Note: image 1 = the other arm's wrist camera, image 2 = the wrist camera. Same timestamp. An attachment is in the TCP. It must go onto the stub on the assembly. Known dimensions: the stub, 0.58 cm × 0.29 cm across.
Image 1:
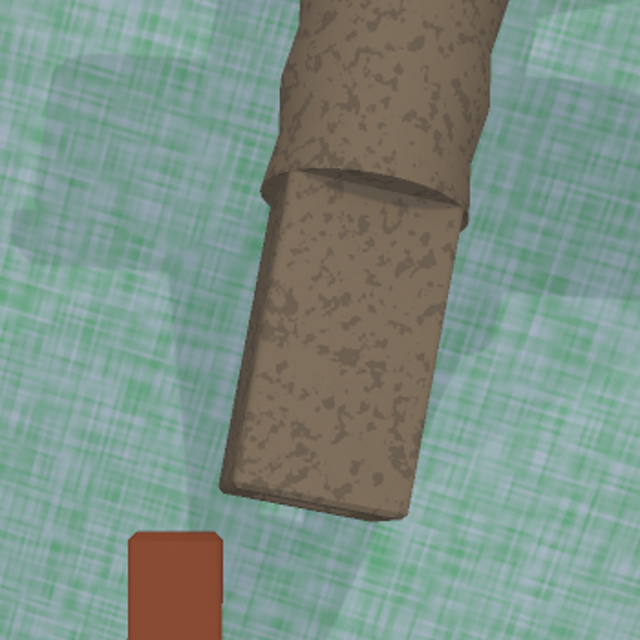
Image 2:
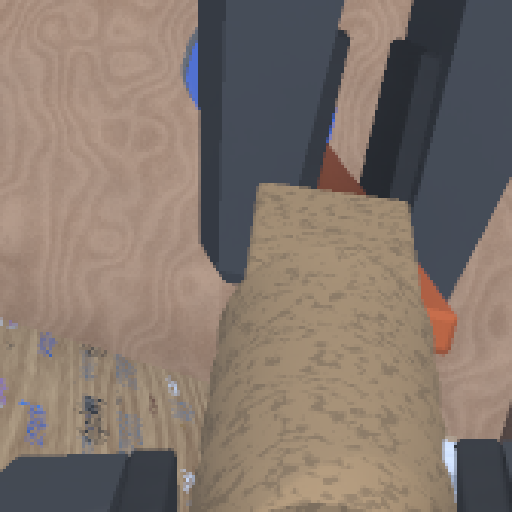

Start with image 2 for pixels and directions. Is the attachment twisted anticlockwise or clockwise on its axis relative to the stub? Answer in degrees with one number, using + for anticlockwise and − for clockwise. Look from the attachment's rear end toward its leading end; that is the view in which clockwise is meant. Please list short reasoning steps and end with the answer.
Across its leading end, its midline runs from (251, 231) to (403, 252)
Matched to the stub, that would run from (253, 223) to (401, 261)
So it's rolled about 7° anticlockwise
Answer: 7
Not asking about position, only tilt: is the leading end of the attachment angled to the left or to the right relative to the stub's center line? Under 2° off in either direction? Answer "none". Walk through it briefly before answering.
Leading end at (327, 242)
30 mm back along its center line: (324, 447)
If it were straight, that would be at (440, 426)
The difference has a component of 114.3 px to the left
At about 20.39 px/mm, that's 114.3 / 20.39 = 5.6 mm
Its rear end leans asin(5.6 / 30) = 11° that way, so its leading end points to the right
Answer: Right
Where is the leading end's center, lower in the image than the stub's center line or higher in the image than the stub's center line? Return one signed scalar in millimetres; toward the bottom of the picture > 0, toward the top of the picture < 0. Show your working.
Leading end at (327, 242), stub at (414, 329)
Gap along the axis ≈ 1.7 mm
Pushed straight on, it lands at (322, 234)
Its miss has a component of 100.3 px toward the top of the picture
Scale that way ≈ 14.95 px/mm
Offset = 100.3 / 14.95 = 6.7 mm
Answer: -6.7
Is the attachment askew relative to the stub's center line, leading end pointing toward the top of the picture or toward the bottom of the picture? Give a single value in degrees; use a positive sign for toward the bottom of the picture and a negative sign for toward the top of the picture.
-2
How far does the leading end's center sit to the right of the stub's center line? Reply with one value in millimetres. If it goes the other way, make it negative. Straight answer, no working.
-6.2
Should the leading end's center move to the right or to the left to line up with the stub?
Right
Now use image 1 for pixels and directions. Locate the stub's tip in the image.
(176, 531)
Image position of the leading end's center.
(308, 505)
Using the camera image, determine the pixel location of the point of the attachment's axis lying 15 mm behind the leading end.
(356, 246)
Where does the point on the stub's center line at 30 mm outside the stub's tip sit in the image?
(179, 31)
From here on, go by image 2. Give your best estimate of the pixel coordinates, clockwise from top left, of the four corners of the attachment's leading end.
(258, 179), (410, 200), (395, 304), (244, 283)
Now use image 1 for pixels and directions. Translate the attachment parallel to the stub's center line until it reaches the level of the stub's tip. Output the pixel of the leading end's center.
(307, 536)
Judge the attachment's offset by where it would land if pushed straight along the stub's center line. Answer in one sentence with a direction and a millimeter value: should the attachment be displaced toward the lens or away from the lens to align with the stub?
It should be displaced 4.8 mm away from the lens.
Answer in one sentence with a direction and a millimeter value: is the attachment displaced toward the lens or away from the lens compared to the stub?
It is displaced 4.8 mm toward the lens.
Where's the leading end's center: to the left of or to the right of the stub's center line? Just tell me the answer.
Right
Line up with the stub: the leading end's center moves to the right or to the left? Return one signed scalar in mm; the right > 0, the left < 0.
-7.8
